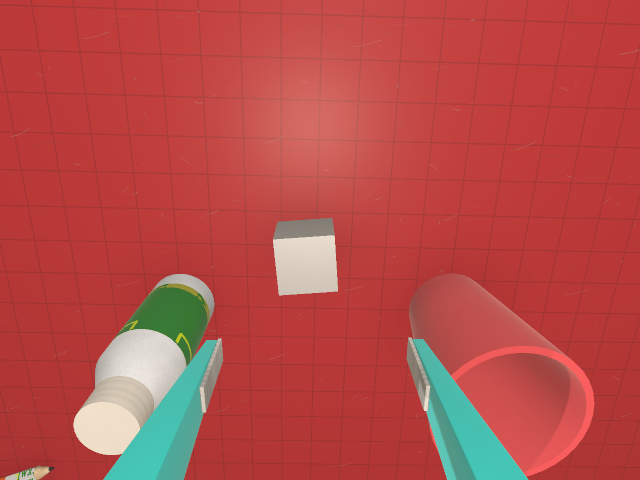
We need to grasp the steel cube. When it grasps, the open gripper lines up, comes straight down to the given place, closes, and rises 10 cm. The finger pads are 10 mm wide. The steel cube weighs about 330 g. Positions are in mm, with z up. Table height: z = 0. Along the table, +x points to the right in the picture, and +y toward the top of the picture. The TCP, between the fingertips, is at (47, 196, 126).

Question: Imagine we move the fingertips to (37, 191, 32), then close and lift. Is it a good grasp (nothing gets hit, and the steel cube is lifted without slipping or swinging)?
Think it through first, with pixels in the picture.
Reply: Open fingertips: (237, 267) and (358, 266)
Their height above the table: 32 mm
Way in: clear.
The fingers overlap it by 3 mm from their tips.
Width at the pads: 34 mm
Once gripped, the pads press on it head-on.
Weight: about 330 g
Center of mass: (306, 255), 2 mm horizontally from the middle of where it's gripped
The pads can hold that.
Answer: Yes

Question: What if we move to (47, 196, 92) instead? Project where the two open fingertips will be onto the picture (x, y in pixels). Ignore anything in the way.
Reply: (237, 307) and (392, 306)

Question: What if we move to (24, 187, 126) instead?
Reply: (164, 370) and (346, 369)

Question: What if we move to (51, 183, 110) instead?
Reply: (239, 354) and (405, 353)

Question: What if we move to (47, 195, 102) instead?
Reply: (233, 318) and (396, 318)

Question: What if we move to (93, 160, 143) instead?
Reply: (344, 459) and (533, 457)

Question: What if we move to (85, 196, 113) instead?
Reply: (321, 330) and (492, 329)

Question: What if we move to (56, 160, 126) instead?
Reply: (250, 425) and (423, 424)
